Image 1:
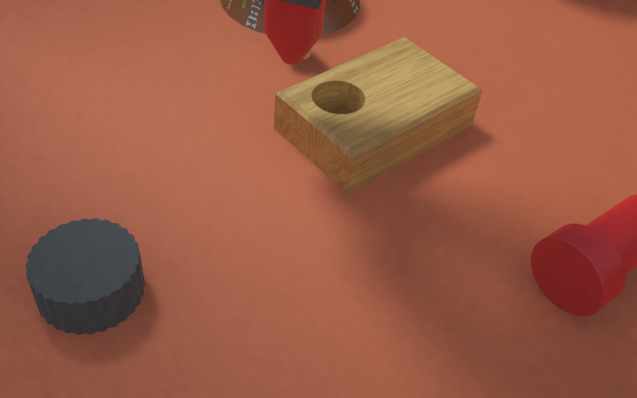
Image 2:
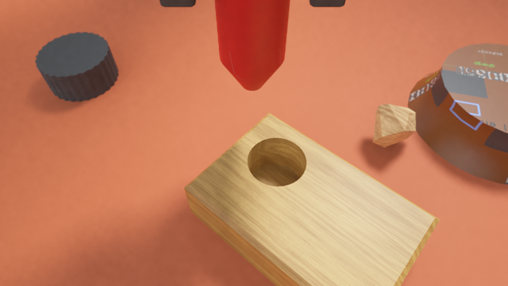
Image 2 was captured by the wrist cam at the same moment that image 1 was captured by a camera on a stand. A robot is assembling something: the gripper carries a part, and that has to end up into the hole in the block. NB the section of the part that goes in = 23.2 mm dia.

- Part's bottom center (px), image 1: (291, 58)
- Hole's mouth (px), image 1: (338, 96)
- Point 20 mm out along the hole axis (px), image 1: (343, 59)
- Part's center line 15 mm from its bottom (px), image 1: (293, 27)
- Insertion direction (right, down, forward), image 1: [-0.08, 0.69, 0.72]
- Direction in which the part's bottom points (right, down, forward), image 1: [-0.08, 0.70, 0.71]
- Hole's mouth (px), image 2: (276, 160)
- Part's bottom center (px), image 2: (252, 83)
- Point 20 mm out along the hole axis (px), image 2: (279, 128)
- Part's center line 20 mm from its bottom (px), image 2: (252, 39)
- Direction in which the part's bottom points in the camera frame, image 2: [0.00, 0.61, 0.79]
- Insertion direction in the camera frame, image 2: [0.00, 0.61, 0.79]
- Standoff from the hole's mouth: 23.0 mm
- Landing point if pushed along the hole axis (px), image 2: (252, 122)
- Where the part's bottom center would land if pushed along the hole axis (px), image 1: (289, 103)
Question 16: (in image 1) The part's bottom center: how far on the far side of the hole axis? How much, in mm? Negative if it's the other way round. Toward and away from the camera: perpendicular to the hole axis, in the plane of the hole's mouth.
-7.6
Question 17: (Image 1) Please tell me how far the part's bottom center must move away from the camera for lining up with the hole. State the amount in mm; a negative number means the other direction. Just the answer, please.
+7.6
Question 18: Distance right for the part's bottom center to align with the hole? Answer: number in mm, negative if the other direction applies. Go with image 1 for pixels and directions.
+21.3
